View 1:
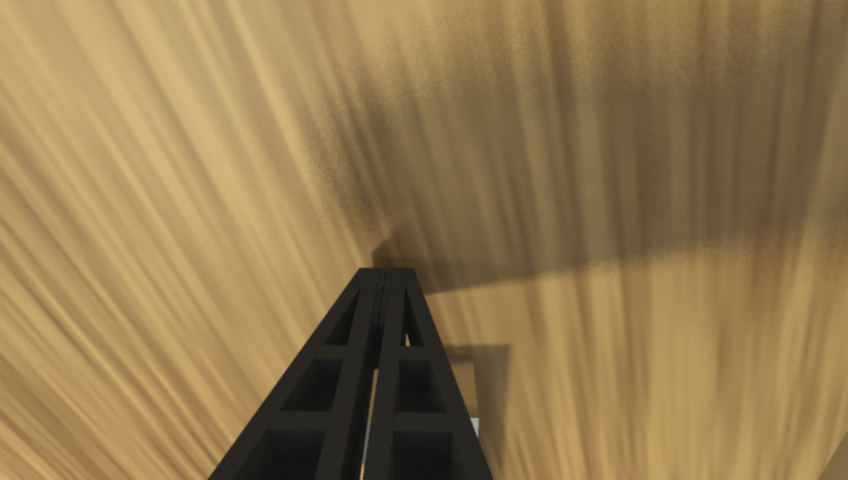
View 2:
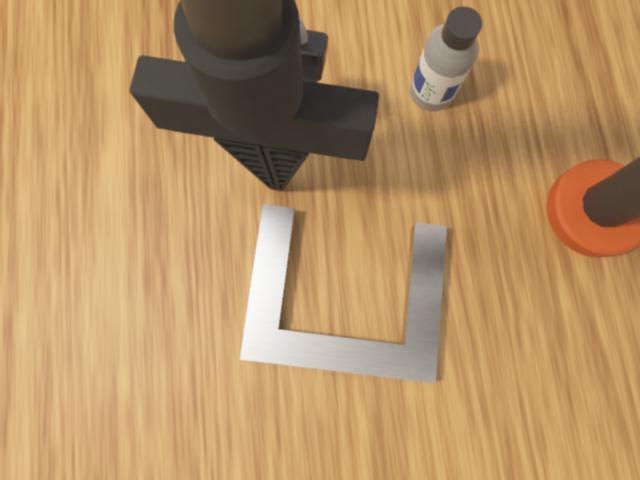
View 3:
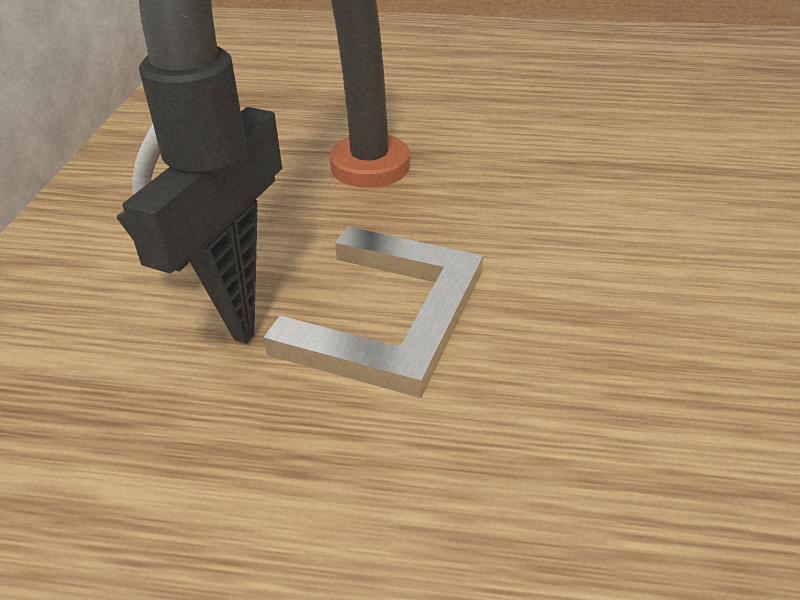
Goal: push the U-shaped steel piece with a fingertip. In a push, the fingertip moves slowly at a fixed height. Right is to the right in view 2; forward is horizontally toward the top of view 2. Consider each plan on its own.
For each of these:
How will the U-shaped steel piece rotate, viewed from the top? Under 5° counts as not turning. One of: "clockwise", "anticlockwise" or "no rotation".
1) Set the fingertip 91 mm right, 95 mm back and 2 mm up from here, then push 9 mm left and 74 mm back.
clockwise
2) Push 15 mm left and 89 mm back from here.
anticlockwise
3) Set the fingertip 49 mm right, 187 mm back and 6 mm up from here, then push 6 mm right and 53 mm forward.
no rotation
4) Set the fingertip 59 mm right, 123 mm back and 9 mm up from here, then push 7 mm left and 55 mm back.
no rotation
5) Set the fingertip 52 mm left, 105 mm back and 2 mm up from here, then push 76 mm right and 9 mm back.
no rotation
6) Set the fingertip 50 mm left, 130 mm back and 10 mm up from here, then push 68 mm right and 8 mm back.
anticlockwise
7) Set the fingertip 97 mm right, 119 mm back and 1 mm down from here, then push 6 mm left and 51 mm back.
clockwise
